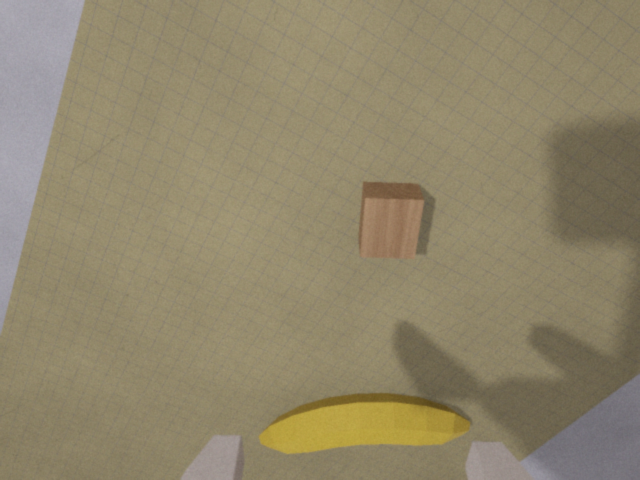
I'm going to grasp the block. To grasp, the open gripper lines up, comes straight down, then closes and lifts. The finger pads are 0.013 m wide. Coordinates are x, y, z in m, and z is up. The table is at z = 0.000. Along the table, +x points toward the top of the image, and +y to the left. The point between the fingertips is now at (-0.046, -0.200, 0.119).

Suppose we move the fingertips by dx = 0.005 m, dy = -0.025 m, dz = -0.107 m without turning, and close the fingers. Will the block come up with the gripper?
Yes.

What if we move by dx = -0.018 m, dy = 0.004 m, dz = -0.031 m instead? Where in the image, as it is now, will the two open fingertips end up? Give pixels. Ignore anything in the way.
(248, 397) and (424, 401)

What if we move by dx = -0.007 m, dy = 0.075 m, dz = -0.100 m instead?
(113, 253) and (245, 256)

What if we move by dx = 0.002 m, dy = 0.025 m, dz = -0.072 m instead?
(208, 276) and (361, 280)

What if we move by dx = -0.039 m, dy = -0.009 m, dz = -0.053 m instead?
(293, 387) and (442, 391)
